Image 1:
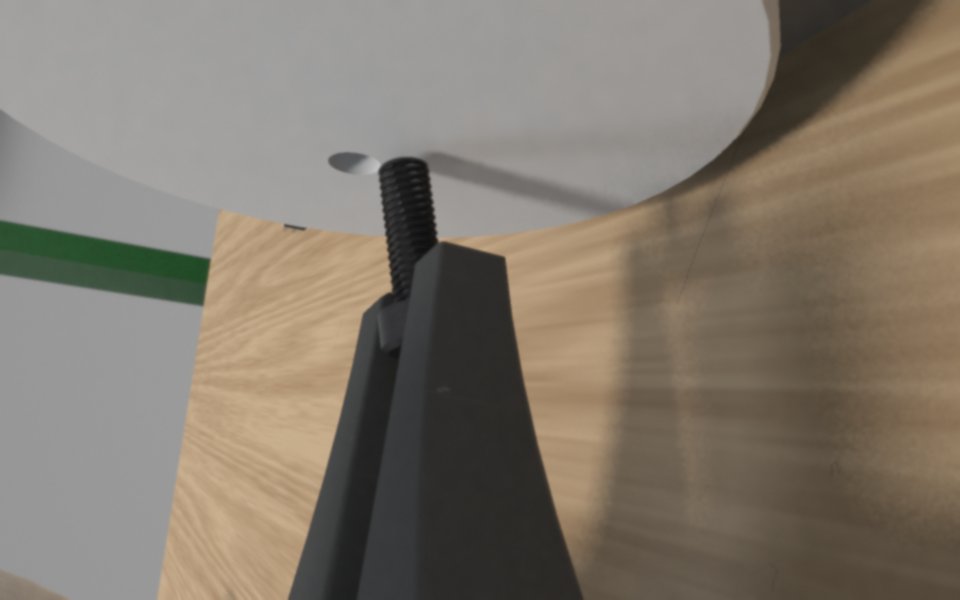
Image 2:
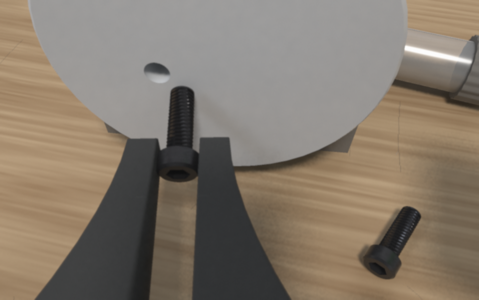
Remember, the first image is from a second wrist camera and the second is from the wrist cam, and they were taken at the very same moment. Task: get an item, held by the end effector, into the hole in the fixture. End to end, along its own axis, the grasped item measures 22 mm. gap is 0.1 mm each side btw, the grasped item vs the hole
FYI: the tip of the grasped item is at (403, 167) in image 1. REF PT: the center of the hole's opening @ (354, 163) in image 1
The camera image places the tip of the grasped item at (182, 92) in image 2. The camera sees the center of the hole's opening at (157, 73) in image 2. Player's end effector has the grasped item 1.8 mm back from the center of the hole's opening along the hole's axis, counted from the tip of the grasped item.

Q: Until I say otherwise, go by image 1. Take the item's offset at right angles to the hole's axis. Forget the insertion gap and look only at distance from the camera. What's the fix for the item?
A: Move it away from the camera.

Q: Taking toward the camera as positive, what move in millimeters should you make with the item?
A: -4.4 mm

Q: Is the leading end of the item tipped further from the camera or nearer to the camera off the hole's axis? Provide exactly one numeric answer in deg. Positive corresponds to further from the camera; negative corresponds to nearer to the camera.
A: 4.0

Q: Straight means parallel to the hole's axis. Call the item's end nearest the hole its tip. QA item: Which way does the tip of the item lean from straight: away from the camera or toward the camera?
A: The tip leans 4.0° away from the camera.

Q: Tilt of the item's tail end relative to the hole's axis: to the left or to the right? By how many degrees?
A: 10.2° right

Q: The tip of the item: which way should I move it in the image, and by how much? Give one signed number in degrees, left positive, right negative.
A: -10.2°

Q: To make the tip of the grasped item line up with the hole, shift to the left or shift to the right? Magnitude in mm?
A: 5.7 mm left
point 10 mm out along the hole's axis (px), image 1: (346, 243)
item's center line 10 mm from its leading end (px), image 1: (413, 248)
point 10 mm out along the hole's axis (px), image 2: (147, 103)
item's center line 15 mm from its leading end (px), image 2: (179, 147)
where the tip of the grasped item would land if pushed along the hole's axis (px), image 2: (183, 87)
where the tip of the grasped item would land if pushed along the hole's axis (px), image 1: (404, 153)

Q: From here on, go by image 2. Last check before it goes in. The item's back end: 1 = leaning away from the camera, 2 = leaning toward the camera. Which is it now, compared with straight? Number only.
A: 1

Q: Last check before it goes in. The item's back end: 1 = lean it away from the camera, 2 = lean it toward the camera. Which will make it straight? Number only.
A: 2
